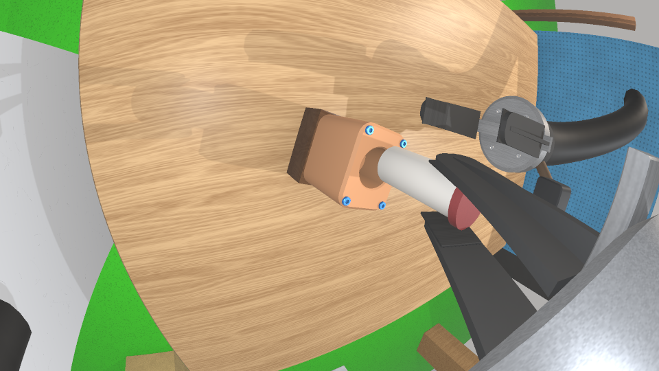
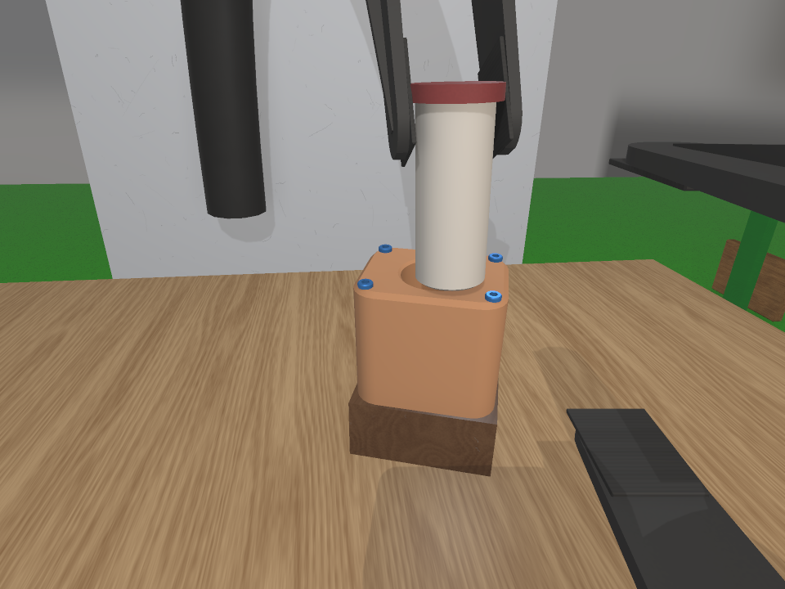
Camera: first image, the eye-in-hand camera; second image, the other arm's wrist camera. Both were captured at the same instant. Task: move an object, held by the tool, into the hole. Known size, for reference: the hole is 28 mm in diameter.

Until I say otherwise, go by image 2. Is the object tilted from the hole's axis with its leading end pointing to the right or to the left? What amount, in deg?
right, 2°
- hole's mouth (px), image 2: [436, 272]
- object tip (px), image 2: [449, 278]
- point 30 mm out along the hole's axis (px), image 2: [440, 197]
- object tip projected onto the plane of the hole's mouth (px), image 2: [449, 284]
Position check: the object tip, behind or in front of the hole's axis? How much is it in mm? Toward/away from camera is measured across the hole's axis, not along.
in front, 9.4 mm
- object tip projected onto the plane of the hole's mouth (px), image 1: [388, 163]
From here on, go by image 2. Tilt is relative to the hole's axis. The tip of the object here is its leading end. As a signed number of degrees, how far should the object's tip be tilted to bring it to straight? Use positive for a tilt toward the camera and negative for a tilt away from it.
-3°
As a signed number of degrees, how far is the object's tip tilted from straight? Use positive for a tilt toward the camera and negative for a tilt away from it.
+3°
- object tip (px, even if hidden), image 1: [391, 164]
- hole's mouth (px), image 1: [376, 168]
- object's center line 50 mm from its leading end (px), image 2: [454, 135]
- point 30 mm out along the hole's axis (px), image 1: [410, 183]
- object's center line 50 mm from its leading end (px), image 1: [450, 191]
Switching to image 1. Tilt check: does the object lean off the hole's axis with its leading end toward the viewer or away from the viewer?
away
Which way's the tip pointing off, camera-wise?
Away from the camera.
